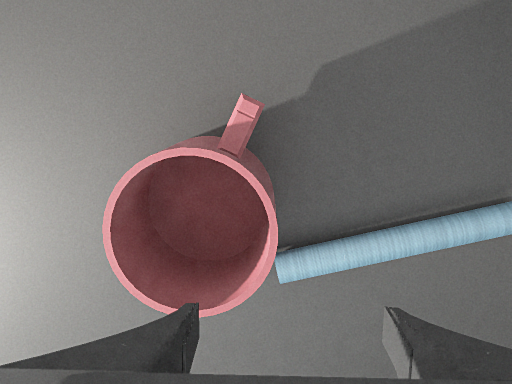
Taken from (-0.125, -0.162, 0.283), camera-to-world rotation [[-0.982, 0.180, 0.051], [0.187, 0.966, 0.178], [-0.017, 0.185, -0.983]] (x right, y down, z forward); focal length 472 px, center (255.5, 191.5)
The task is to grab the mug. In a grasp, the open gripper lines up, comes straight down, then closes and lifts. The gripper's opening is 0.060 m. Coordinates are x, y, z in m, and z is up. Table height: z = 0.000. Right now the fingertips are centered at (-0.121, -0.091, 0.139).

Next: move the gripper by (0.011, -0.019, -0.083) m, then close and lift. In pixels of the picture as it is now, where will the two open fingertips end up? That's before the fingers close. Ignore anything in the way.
(192, 213) and (314, 215)

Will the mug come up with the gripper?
Yes
